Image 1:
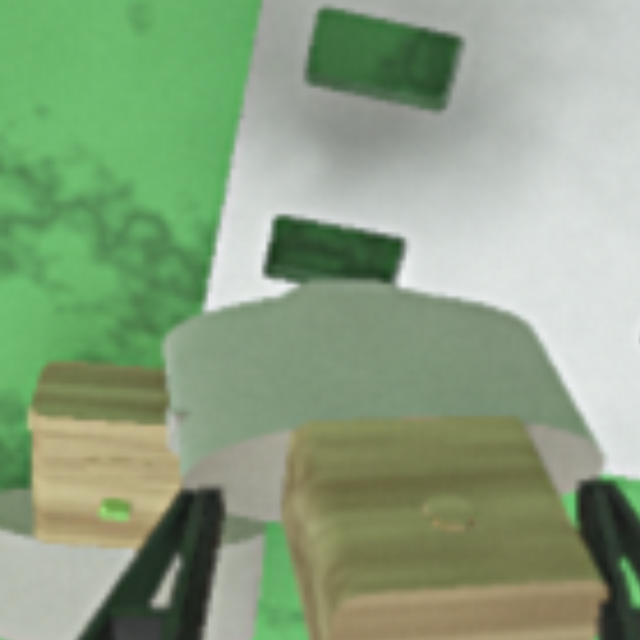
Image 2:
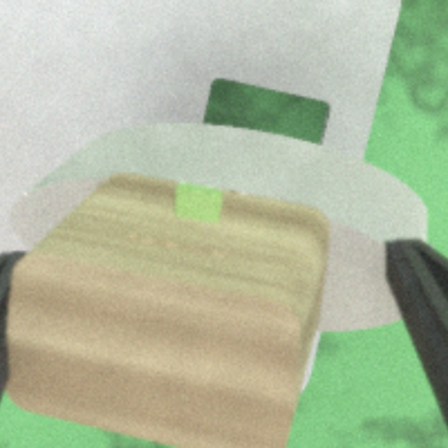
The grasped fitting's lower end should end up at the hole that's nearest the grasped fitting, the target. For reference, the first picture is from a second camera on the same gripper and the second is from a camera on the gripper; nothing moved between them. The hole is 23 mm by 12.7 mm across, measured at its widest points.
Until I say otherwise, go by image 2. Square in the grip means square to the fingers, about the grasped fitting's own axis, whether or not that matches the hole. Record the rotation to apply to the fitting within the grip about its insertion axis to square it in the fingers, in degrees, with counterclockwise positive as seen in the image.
+8°
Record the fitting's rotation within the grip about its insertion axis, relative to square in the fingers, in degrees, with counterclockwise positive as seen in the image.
-8°
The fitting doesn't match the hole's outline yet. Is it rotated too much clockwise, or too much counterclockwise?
It's rotated too much counterclockwise.
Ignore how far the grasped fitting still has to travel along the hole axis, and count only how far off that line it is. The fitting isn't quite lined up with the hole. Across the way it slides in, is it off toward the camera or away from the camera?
away
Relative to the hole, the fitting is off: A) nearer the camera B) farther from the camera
B
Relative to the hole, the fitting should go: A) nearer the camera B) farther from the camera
A
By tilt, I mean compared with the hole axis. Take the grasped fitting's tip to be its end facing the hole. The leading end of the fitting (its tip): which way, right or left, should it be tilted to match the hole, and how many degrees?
Left, 10°
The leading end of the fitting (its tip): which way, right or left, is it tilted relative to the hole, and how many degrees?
Right, 10°
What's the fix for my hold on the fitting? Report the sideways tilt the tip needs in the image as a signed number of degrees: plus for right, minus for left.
-10°
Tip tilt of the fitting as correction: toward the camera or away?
As correction, the tip should be tilted 2° toward the camera.
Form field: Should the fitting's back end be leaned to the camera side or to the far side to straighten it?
The back end should be leaned 2° to the far side.
